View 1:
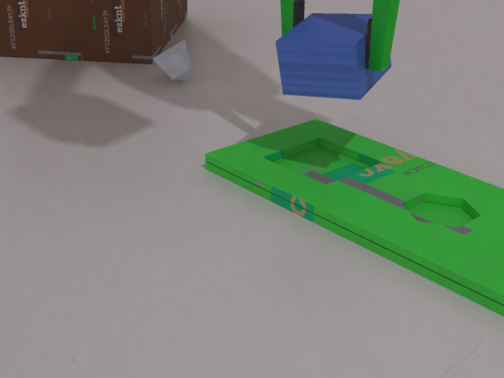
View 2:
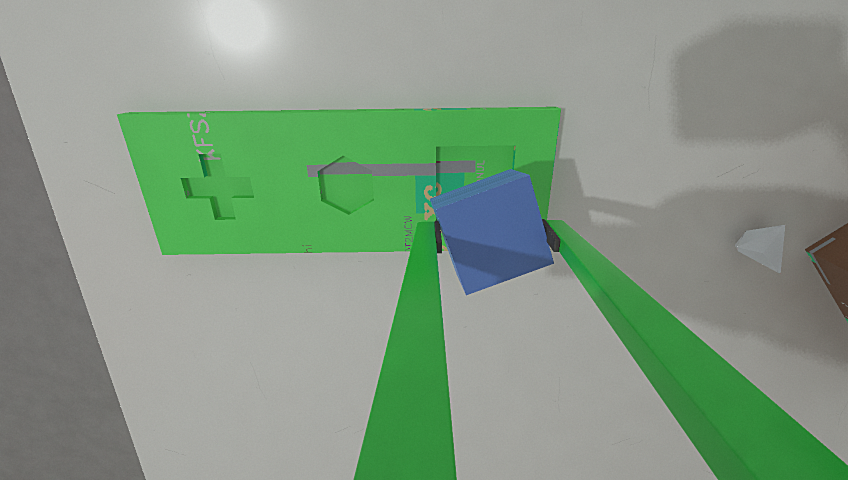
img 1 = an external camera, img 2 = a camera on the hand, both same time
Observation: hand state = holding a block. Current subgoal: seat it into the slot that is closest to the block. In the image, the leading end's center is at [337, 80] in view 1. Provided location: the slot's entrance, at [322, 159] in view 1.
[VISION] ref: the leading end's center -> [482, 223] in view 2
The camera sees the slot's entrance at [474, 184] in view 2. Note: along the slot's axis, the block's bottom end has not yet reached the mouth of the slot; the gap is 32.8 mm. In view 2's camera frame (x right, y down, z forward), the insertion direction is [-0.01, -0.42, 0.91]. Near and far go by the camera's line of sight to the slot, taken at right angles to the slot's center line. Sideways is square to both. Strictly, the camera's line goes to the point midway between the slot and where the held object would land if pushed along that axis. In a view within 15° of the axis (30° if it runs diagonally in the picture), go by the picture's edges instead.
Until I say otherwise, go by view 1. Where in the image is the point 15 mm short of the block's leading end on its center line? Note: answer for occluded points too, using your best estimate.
[334, 44]
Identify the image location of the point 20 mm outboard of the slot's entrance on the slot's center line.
[325, 113]
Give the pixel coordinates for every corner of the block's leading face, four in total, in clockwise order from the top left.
[283, 94], [317, 63], [391, 67], [360, 100]
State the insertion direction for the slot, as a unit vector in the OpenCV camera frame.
[-0.03, 0.90, 0.42]
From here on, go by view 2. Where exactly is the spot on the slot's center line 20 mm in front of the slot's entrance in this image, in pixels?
[480, 198]
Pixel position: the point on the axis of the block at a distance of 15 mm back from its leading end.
[491, 232]
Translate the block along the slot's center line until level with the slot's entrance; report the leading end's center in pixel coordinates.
[472, 195]
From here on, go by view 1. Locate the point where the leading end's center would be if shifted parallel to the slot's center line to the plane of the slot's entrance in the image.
[332, 156]
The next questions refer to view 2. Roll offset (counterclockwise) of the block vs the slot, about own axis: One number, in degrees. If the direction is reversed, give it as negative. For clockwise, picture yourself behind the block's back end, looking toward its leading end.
19
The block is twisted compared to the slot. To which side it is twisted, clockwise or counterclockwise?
Counterclockwise
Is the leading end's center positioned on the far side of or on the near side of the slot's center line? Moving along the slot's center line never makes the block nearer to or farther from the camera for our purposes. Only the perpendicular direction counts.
far side
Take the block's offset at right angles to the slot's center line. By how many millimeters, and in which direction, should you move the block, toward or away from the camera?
5 mm toward the camera
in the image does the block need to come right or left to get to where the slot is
right
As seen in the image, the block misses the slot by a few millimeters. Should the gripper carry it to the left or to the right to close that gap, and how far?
To the right, 3 mm
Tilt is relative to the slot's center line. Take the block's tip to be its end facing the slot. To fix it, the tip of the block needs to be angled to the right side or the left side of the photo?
It needs to be angled to the right side.
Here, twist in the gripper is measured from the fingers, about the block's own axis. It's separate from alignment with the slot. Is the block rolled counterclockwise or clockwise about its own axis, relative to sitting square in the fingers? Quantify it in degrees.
19 degrees counterclockwise
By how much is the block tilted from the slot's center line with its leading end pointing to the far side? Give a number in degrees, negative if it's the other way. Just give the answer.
8
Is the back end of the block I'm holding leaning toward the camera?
Yes.
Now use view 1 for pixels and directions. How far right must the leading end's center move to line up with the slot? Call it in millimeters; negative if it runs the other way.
-4
